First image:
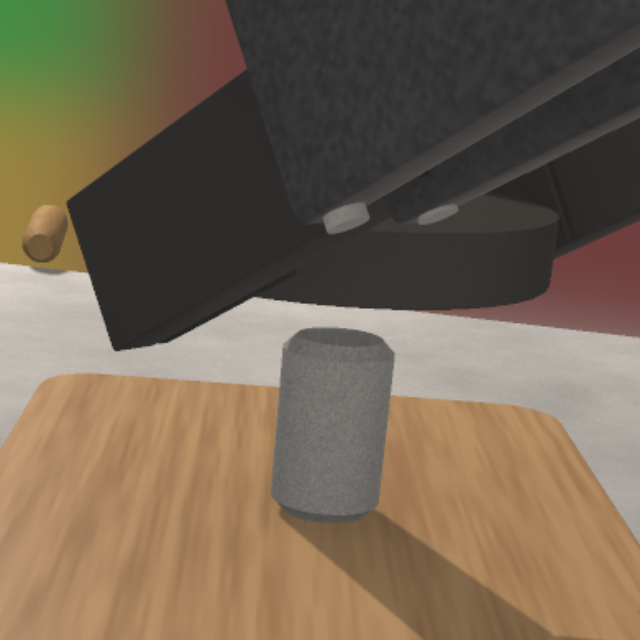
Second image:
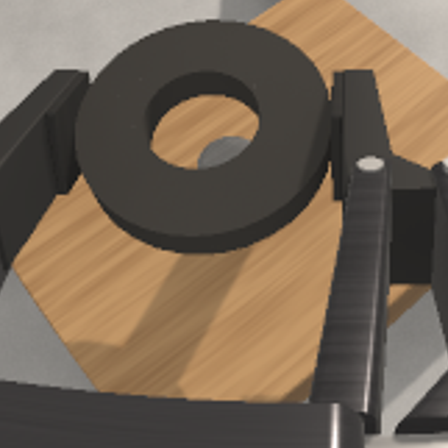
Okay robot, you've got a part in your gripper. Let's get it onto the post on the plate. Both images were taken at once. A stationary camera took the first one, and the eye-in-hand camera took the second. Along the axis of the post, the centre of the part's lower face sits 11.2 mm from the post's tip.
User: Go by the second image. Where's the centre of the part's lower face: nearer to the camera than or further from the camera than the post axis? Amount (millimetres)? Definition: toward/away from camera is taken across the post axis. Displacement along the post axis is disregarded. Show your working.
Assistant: The second image: lower end at [207, 140], post at [228, 159]
The first image: lower end at [338, 266], post at [340, 336]
Let g be the gap along the axis, d the offset away from the second image's camera, and s the offset to the right in the second image
s ≈ -4.1 mm
In the second image it looks 5.6 mm out along the axis: 0.54 g + 0.84 d + 0.02 s = 5.6
In the first image it looks 10.1 mm out along the axis: 0.98 g + 0.08 d + 0.19 s = 10.1
Solving: g = 11.1 mm, d = -0.4 mm
Final answer: Nearer, 0.4 mm
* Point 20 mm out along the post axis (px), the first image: [353, 202]
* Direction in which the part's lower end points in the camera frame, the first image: [-0.06, 0.93, 0.37]
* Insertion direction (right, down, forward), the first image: [-0.07, 0.93, 0.37]
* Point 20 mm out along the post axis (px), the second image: [218, 114]
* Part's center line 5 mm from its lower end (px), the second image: [204, 129]
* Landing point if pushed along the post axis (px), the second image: [213, 164]
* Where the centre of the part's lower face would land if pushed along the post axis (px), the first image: [331, 341]
